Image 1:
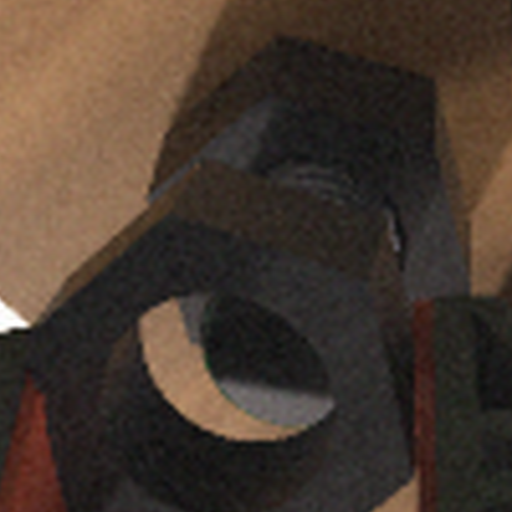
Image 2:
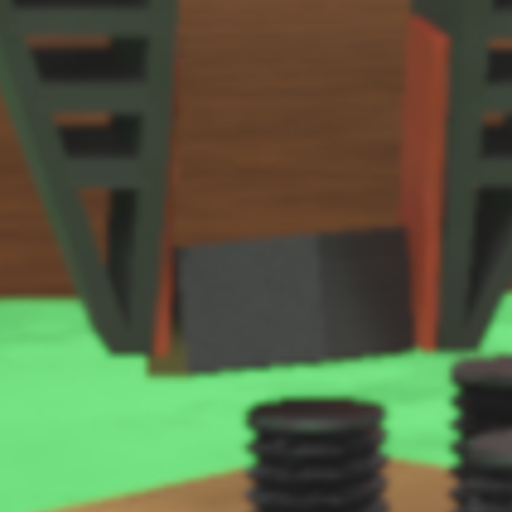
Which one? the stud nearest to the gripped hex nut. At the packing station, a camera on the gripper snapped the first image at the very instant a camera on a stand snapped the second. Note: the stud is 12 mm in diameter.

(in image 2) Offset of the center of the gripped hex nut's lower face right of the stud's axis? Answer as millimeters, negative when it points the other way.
-3
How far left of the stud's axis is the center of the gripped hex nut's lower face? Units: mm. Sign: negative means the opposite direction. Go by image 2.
3
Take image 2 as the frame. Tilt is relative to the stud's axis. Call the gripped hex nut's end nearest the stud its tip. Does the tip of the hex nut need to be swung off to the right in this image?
No.
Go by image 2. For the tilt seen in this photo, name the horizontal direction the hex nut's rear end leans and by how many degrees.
Left, 6°
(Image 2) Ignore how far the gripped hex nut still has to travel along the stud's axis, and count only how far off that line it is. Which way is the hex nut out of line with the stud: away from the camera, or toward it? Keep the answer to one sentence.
It is out of line away from the camera.
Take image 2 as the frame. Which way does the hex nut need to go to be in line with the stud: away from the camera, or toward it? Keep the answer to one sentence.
It needs to go toward the camera.
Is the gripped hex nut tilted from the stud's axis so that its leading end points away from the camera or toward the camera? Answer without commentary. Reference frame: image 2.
toward
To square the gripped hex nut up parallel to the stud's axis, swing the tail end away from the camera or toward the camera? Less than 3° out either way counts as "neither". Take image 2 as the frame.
toward
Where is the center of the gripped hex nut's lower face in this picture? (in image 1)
(248,337)
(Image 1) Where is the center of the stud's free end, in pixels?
(296,348)
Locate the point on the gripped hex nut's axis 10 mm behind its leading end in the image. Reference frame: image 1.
(217,406)
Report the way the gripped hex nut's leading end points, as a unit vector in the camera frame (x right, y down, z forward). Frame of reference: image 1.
[0.15, -0.17, 0.97]
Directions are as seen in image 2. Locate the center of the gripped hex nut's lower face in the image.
(282,367)
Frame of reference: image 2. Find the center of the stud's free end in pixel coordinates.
(316,407)
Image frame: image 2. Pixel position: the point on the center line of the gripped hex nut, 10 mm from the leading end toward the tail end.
(270,241)
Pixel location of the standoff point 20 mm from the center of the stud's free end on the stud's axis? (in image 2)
(317,155)
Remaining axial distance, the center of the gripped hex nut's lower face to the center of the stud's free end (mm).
3 mm
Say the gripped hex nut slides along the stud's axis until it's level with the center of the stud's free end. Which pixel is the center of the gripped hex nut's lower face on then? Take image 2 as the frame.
(281,402)
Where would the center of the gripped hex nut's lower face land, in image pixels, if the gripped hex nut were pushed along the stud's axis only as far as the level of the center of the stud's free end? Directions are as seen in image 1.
(253,312)
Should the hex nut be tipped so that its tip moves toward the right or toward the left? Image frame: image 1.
Its tip should move toward the left.
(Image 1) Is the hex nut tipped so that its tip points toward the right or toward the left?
Its tip points toward the right.
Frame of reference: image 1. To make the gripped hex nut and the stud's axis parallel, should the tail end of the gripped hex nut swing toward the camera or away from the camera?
away
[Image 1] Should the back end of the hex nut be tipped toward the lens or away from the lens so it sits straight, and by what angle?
Away from the lens, 9°
